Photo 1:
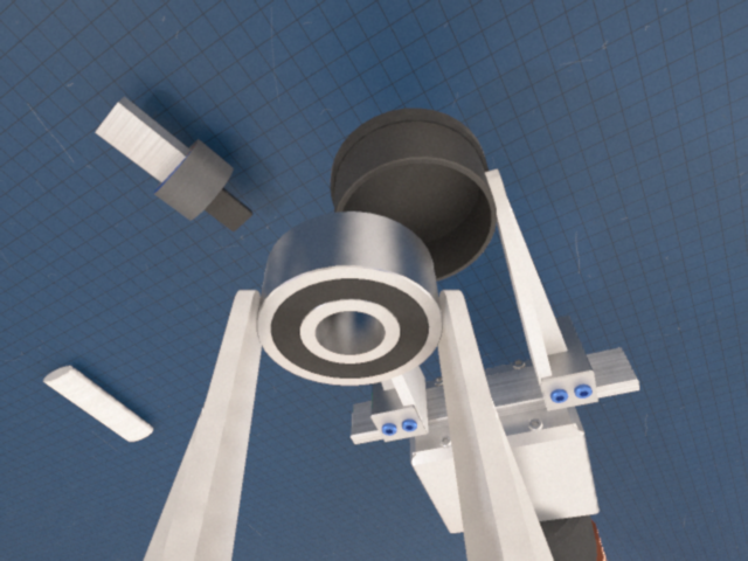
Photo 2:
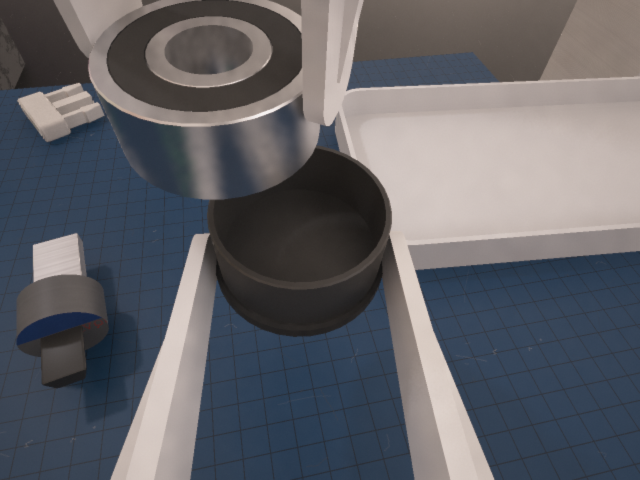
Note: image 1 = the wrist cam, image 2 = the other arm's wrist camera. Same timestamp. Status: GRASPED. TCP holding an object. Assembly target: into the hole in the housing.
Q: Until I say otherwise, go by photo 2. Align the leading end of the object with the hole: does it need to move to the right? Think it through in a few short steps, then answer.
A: Leading end at (223, 125), hole at (300, 206)
Gap along the axis ≈ 19.0 mm
Pushed straight in, it lands at (234, 186)
Its miss has a component of 64.2 px to the left
Scale that way ≈ 4.12 px/mm
Offset = 64.2 / 4.12 = 15.6 mm
=> yes

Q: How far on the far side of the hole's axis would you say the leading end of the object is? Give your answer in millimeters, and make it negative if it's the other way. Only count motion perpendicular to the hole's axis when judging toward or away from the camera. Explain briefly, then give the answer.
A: Photo 2: leading end at (223, 125), hole at (300, 206)
Photo 1: leading end at (350, 278), hole at (415, 229)
Let g be the gap along the axis, d the offset away from photo 2's camera, and s the offset to the right in photo 2
s ≈ -15.6 mm
In photo 2 it looks 16.8 mm out along the axis: 0.63 g + 0.77 d + 0.09 s = 16.8
In photo 1 it looks 9.4 mm out along the axis: 0.64 g - 0.74 d - 0.22 s = 9.4
Solving: g = 18.8 mm, d = 8.2 mm
=> 8.2
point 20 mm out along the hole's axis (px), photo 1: (422, 281)
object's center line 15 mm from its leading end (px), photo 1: (350, 326)
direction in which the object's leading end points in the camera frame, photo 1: [-0.02, -0.70, 0.71]
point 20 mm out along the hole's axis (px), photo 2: (301, 144)
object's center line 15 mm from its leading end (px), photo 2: (211, 59)
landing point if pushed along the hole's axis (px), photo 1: (350, 229)
